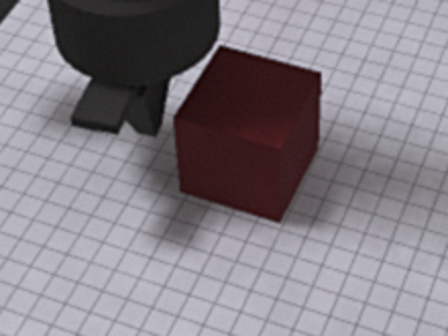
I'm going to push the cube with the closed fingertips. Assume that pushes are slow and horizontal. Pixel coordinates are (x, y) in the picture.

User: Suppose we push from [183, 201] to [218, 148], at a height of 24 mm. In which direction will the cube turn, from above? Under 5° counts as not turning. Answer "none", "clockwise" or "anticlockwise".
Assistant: clockwise

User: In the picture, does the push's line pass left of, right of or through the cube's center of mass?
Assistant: Left of it

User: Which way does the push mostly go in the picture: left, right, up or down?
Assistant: up
